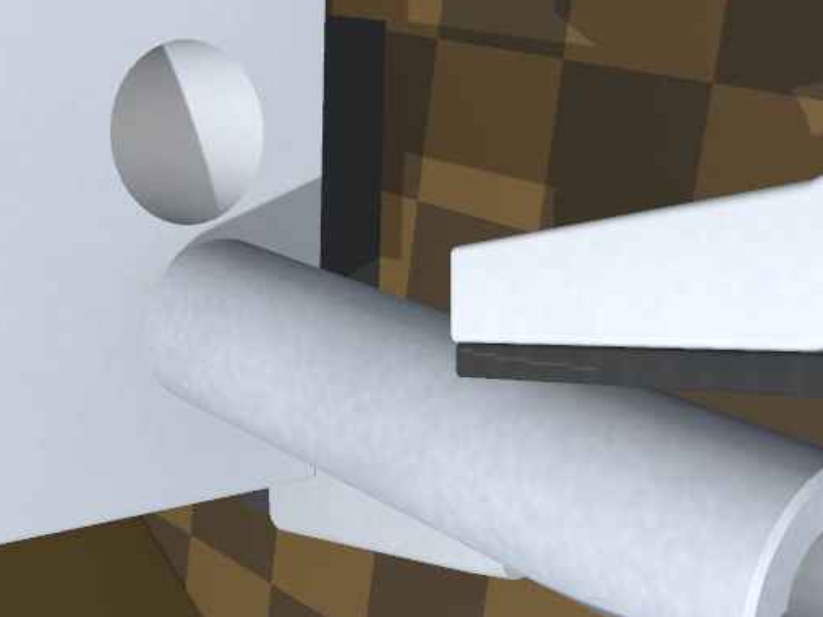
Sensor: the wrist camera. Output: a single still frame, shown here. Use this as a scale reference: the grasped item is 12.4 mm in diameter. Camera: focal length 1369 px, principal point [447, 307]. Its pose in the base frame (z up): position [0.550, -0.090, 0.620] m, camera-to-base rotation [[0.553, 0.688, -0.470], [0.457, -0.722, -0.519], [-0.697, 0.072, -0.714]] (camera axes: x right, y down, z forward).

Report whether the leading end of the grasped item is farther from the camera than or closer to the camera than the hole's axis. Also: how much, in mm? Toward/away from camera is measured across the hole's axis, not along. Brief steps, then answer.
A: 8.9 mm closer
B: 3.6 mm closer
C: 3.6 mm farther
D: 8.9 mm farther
Tip at [216, 321], hole at [190, 133]
Gap along the axis ≈ 1.0 mm
Pushed straight in, it lands at [209, 319]
Its miss has a component of 40.7 px farther from the camera
Scale that way ≈ 11.37 px/mm
Offset = 40.7 / 11.37 = 3.6 mm
So: C
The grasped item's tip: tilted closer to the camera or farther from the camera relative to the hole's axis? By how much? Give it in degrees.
0 degrees
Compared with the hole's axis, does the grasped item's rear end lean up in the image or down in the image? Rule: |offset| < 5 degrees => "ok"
Down
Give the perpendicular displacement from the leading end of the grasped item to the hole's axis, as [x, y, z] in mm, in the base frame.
[-8.2, 10.9, 1.8]
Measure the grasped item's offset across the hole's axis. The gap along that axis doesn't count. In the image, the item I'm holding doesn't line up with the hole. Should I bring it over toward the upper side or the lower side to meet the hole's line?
upper
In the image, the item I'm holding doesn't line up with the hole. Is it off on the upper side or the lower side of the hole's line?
lower
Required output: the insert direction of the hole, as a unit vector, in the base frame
[-0.80, -0.60, 0.00]
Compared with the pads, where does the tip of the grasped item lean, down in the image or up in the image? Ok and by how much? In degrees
Up, 14 degrees
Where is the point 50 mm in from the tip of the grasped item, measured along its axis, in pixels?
[814, 580]
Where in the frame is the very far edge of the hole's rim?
[262, 146]
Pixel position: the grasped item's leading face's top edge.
[233, 239]
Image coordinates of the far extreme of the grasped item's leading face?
[282, 325]
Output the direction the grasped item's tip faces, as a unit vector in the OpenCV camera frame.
[-0.69, -0.24, 0.68]
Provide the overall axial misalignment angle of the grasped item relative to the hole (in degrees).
7 degrees
